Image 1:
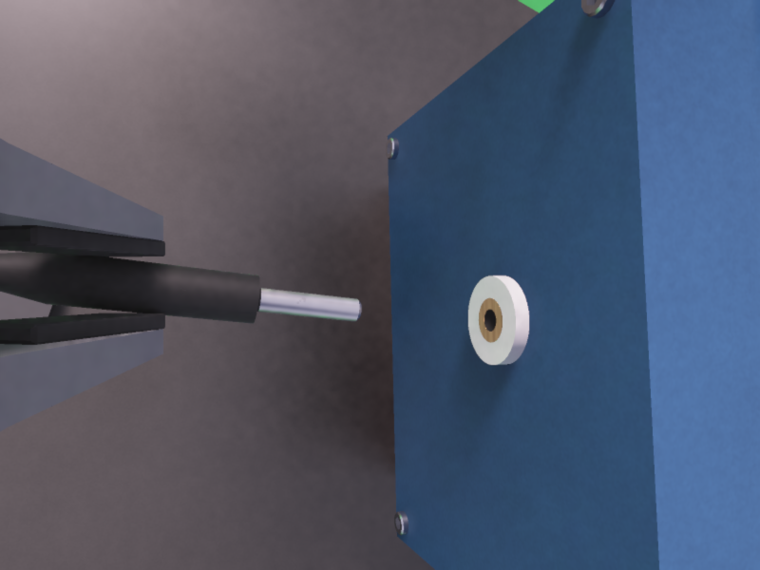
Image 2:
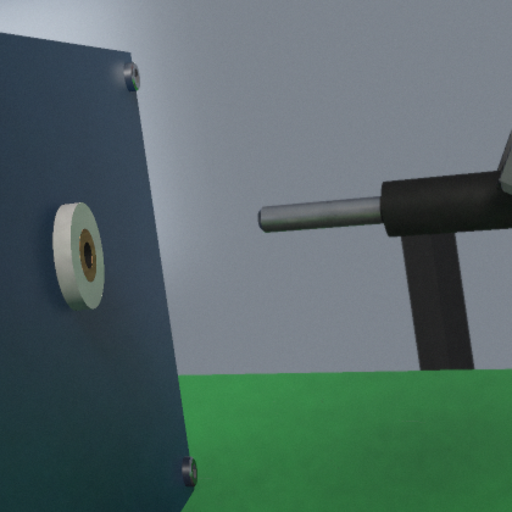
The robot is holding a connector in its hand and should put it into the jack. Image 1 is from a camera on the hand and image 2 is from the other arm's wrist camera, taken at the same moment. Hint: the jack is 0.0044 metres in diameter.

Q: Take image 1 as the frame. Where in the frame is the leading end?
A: (359, 310)
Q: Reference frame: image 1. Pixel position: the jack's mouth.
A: (490, 320)
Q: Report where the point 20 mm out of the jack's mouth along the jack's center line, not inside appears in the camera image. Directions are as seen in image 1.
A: (396, 322)
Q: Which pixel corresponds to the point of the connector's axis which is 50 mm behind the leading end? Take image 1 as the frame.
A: (35, 275)
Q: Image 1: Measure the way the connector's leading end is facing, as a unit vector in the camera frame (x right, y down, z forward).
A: [0.94, 0.12, 0.33]
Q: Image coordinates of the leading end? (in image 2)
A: (260, 220)
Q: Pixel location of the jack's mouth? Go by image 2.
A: (88, 255)
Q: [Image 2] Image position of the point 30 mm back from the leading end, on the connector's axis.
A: (479, 201)
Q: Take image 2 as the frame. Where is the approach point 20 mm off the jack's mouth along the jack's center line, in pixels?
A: (211, 242)
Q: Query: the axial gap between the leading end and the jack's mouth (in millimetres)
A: 28.2 mm
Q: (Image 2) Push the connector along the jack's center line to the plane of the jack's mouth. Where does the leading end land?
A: (81, 240)
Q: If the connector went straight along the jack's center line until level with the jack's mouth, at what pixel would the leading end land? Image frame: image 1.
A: (497, 308)
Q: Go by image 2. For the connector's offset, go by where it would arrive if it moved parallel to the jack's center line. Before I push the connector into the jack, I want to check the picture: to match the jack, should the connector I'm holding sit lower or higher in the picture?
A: lower
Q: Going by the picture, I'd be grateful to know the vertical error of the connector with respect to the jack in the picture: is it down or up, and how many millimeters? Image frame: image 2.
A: Up, 2.5 mm
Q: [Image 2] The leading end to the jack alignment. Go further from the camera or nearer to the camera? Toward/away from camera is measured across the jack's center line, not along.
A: Further
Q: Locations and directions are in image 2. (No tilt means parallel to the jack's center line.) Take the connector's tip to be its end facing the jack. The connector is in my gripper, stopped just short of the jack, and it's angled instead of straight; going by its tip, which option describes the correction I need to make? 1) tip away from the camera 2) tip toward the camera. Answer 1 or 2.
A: 2
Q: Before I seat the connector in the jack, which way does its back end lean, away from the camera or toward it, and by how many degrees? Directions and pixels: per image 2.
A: Toward the camera, by 6.7 degrees.
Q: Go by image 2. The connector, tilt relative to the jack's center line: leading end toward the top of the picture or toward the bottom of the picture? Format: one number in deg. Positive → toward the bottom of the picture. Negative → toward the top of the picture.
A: -1.7
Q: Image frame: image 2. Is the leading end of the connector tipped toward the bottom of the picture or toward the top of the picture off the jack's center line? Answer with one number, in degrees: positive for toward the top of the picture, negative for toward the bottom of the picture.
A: 1.7
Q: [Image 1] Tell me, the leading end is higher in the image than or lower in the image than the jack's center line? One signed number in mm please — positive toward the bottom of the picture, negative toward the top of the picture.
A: -2.3
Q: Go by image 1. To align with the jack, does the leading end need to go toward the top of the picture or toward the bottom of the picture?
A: Down
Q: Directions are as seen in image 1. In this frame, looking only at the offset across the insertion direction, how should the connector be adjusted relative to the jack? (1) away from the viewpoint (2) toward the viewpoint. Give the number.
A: 1
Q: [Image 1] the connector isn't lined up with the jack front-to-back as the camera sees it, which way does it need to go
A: back, away from the camera
